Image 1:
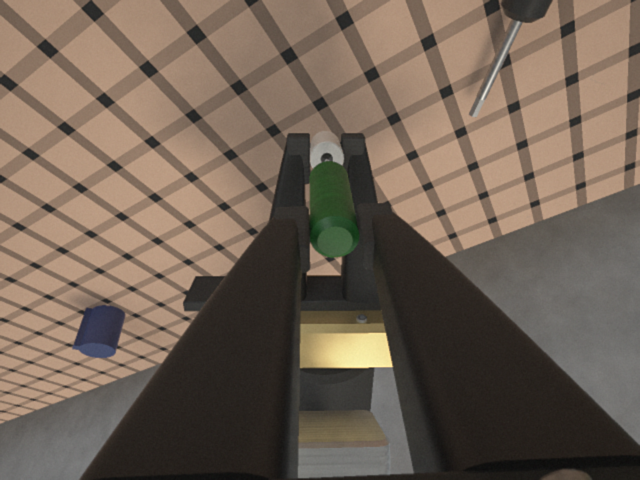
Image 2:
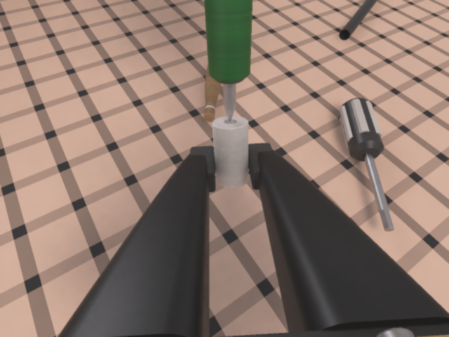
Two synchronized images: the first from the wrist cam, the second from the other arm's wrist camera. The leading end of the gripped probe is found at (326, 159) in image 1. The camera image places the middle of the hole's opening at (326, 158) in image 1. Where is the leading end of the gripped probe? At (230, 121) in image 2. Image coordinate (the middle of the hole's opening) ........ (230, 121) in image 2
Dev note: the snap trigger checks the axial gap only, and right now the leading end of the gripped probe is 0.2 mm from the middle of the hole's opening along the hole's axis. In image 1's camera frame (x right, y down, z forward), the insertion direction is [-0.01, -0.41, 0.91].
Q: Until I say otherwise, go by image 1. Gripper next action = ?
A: Tilt the gripped probe's tail end 9° toward the top of the picture, pivoting on its tip. Then push it straight in.
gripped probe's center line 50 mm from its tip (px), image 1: (333, 230)
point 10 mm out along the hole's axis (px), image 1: (327, 165)
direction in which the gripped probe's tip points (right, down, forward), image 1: [-0.02, -0.55, 0.83]
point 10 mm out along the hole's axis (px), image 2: (229, 93)
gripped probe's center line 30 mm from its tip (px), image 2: (228, 28)
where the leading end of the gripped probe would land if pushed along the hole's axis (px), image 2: (230, 121)
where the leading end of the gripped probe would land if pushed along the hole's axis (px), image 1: (326, 159)
